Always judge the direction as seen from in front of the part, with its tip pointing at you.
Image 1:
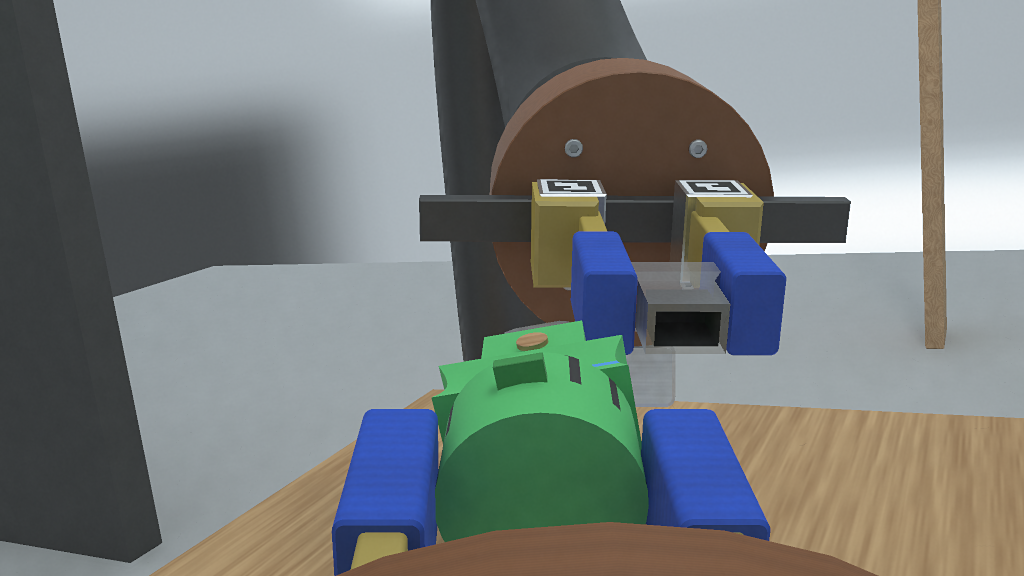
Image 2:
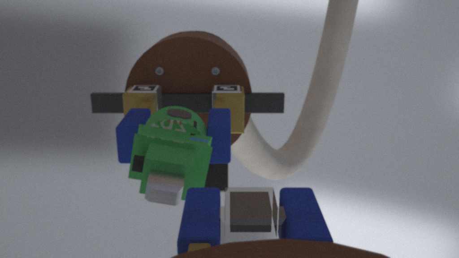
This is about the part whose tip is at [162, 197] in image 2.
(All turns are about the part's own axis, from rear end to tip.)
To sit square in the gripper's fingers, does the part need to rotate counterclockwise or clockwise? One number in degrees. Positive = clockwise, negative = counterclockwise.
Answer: -12
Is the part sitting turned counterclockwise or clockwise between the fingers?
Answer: clockwise
